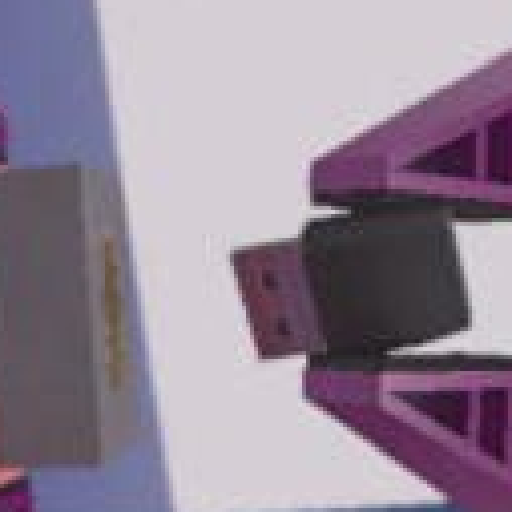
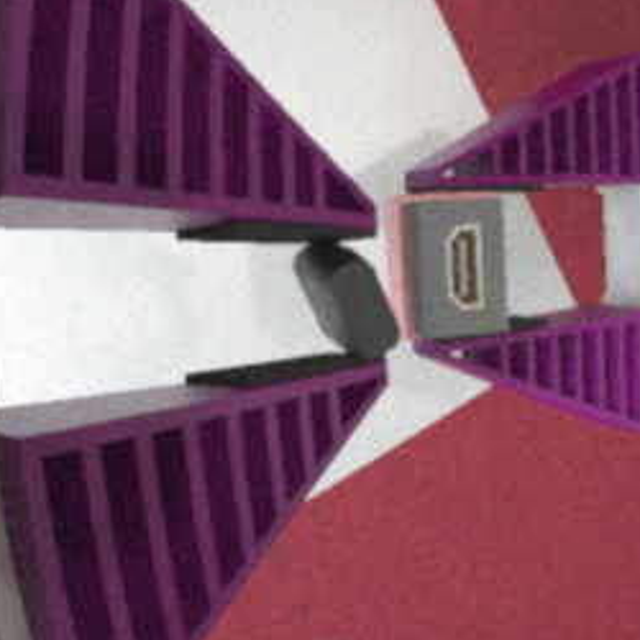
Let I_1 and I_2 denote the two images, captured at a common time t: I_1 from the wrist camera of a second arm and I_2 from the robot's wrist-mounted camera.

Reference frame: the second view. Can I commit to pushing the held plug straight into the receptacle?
No. Swing the held plug's tail end 10° to the left and 5° toward the top of the picture, pivoting on its tip. Roll it 22° clockwise, as seen from its tail end. Shift the held plug 31 mm to the right and 1 mm toward the top of the picture. Then push it straight in.
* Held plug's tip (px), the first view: (245, 303)
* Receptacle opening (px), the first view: (112, 313)
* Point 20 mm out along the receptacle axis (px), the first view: (321, 298)
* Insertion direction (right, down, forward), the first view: [-0.99, 0.08, 0.10]
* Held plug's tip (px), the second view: (312, 282)
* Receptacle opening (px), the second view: (464, 267)
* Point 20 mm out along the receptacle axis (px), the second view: (501, 273)
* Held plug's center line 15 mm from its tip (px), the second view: (340, 296)
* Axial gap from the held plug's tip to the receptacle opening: 9 mm
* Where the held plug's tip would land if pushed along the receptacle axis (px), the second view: (306, 278)
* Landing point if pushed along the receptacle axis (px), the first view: (171, 308)
